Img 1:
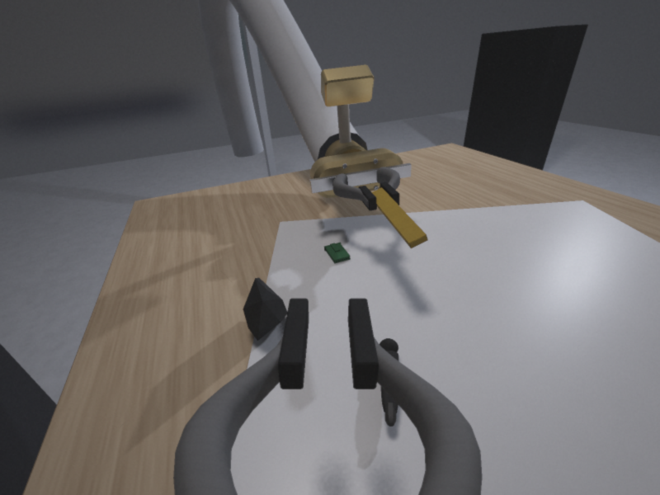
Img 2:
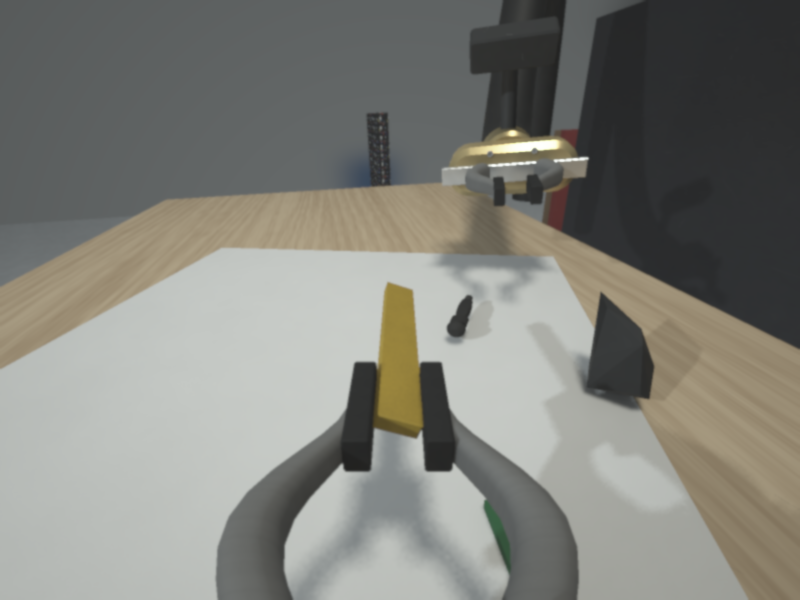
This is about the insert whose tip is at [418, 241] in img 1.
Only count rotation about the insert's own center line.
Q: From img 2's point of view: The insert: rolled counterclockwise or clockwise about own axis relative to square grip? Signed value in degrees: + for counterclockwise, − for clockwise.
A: -19
